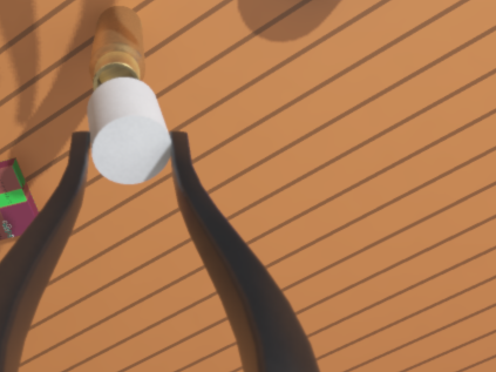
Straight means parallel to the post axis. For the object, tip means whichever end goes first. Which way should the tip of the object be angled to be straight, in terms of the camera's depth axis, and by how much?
Away from the camera, 4°
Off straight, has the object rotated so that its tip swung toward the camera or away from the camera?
Toward the camera
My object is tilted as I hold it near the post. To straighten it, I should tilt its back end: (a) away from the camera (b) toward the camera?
b
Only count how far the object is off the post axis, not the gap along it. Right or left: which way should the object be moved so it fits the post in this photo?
left
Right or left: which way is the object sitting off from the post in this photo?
right
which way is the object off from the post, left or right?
right
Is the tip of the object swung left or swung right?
It's swung left.
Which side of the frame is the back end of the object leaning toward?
Right
